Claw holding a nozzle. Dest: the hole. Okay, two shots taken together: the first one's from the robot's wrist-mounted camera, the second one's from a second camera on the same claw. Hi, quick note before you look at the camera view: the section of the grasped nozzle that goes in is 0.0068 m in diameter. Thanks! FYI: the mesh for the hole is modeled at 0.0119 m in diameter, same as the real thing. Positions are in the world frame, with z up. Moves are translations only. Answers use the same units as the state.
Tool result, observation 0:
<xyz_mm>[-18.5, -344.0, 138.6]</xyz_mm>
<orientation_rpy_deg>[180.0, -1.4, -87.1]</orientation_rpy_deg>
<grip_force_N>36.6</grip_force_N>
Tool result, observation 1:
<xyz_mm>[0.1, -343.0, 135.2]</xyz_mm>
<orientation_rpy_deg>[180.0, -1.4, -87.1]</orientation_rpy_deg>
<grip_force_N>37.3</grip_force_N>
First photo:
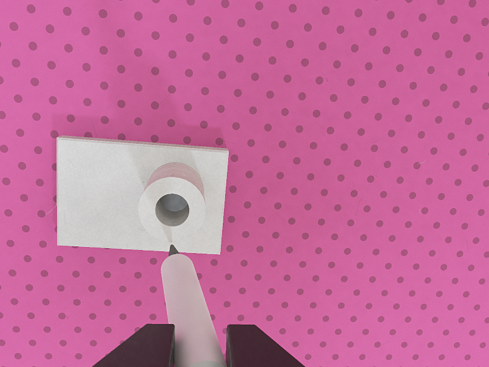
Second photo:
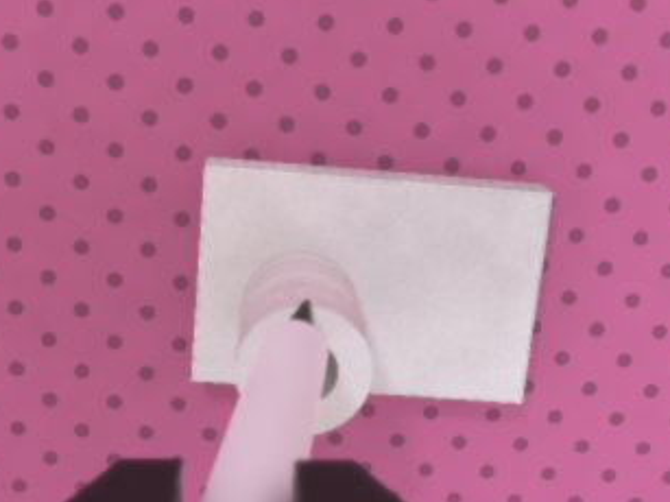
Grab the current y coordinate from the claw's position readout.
-343.0 mm

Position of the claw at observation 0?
[-18.5, -344.0, 138.6]
